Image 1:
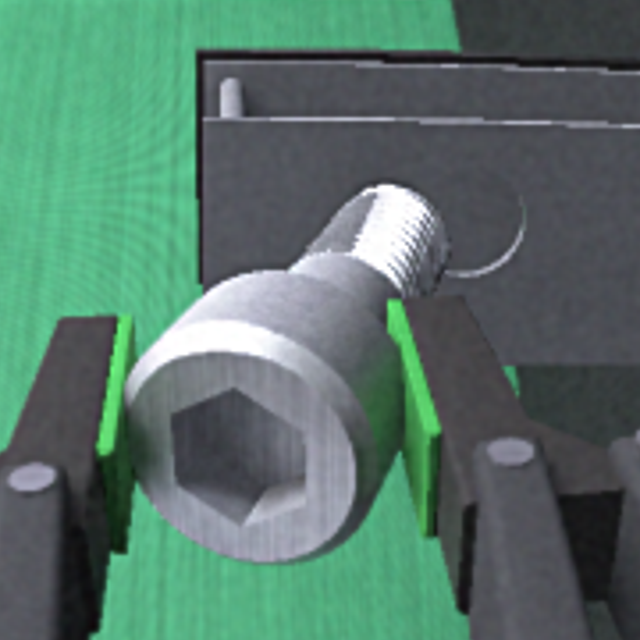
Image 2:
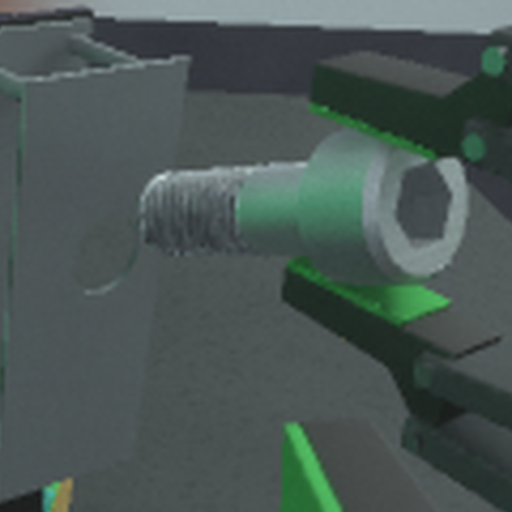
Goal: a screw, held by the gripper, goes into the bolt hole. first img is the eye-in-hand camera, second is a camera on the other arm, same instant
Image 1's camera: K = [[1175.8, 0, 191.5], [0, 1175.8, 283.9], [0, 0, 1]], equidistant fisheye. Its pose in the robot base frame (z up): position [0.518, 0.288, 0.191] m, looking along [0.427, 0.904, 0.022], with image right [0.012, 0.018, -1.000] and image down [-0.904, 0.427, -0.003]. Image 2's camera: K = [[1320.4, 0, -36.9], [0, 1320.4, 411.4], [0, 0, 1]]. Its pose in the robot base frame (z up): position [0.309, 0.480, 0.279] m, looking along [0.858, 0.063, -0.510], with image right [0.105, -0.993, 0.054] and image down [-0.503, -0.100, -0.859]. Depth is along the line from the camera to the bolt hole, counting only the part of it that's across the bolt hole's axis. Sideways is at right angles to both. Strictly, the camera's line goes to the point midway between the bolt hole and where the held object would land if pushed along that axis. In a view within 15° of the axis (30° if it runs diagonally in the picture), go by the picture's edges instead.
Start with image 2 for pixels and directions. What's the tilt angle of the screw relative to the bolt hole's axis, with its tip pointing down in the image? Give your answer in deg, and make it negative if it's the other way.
19

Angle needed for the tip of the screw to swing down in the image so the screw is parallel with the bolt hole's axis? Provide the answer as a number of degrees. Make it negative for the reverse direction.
-19

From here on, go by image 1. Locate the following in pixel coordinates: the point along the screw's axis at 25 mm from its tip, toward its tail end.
(352, 299)

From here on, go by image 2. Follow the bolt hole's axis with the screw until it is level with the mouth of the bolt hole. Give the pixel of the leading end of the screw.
(124, 191)

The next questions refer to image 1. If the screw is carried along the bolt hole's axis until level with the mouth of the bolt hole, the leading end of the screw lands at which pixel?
(380, 205)

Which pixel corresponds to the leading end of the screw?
(393, 241)

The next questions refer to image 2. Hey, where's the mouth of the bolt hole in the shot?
(106, 254)

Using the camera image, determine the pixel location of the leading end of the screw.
(167, 214)

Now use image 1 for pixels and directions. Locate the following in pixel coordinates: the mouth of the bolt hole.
(468, 223)

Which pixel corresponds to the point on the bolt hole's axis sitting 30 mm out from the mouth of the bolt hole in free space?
(505, 297)

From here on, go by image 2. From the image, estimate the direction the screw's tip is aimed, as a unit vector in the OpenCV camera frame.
[-0.56, -0.10, 0.82]

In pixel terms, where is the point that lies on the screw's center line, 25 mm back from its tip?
(245, 211)

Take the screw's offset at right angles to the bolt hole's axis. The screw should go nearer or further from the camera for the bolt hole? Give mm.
Further, 5.5 mm.

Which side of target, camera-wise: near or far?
Near.

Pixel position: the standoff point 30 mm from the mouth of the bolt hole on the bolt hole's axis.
(187, 302)

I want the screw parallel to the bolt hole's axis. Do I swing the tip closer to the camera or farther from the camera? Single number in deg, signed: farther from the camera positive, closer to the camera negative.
-10

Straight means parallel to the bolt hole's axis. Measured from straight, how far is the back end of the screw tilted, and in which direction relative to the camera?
10°, toward the camera
